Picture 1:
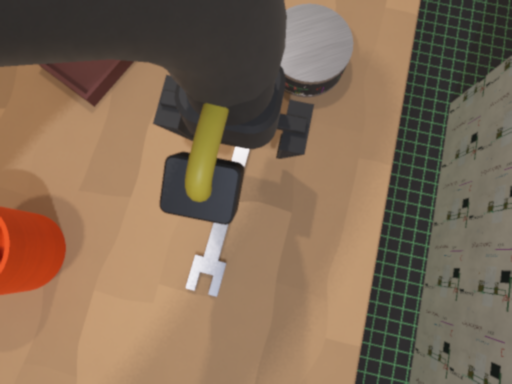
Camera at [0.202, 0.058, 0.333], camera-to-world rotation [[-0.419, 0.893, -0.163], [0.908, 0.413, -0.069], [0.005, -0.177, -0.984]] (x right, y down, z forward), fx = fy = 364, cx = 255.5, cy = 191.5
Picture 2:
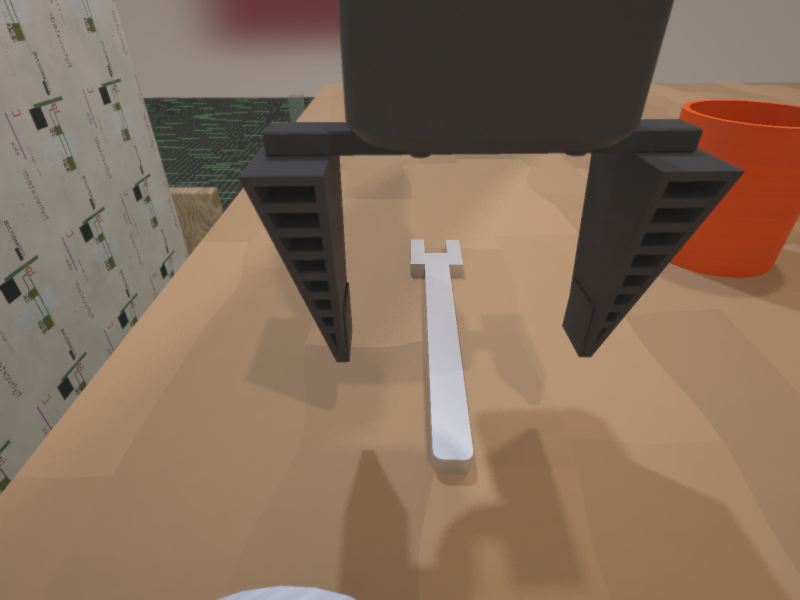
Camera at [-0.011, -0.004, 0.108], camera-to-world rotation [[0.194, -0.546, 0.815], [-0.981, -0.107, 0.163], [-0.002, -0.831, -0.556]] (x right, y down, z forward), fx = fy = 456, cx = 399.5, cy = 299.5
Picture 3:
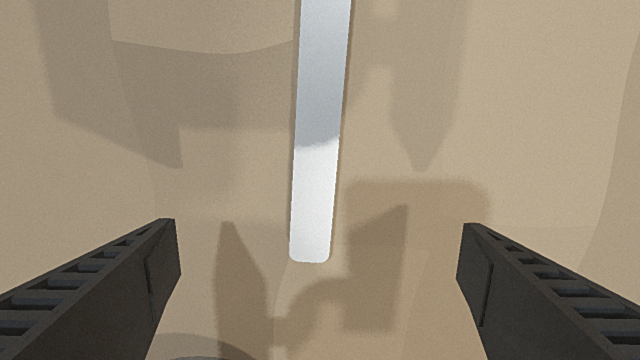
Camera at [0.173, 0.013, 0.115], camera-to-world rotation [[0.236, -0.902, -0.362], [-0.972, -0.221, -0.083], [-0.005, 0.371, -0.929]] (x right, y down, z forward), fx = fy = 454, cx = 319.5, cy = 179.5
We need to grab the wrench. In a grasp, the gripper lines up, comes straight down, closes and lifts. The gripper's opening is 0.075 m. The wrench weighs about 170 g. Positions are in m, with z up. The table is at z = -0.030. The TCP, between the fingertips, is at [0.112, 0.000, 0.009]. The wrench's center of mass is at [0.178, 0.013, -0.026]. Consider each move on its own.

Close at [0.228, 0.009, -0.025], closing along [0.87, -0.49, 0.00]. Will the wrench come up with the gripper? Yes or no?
No

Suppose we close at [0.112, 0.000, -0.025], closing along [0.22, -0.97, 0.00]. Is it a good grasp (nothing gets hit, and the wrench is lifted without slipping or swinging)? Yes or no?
Yes

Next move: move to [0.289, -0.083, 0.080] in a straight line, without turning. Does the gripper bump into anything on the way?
No.

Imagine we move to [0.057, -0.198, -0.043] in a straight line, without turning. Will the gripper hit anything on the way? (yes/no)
yes

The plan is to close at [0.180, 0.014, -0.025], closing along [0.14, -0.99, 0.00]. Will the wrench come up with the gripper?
Yes

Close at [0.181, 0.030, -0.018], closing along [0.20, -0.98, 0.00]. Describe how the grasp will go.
The fingers miss it, and close on air.
